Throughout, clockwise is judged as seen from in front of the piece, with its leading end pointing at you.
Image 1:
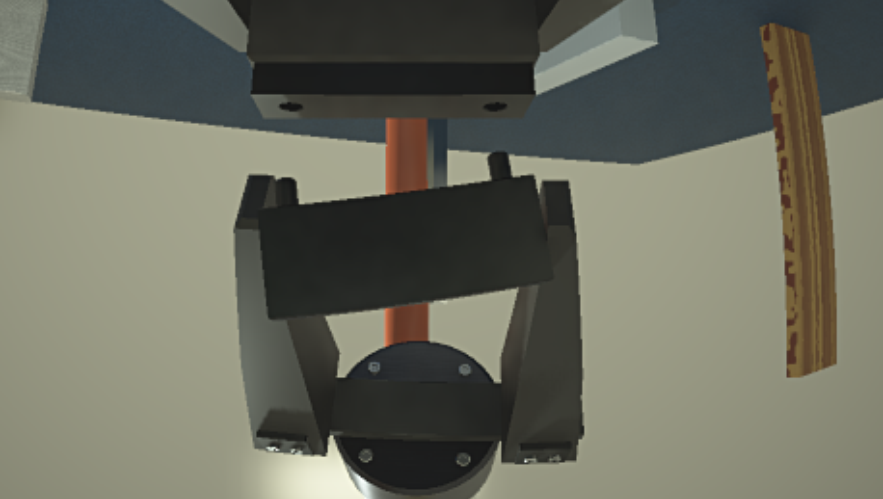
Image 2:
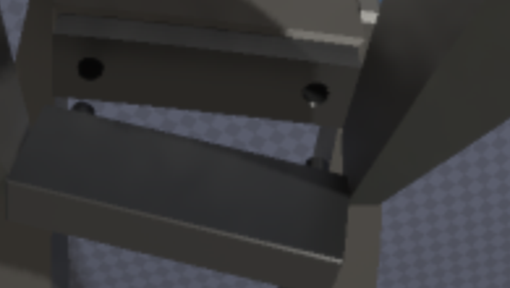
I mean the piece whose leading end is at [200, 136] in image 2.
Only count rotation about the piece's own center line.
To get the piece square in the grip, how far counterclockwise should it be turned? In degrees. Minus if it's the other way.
-7

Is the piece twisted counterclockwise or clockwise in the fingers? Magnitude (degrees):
7° counterclockwise
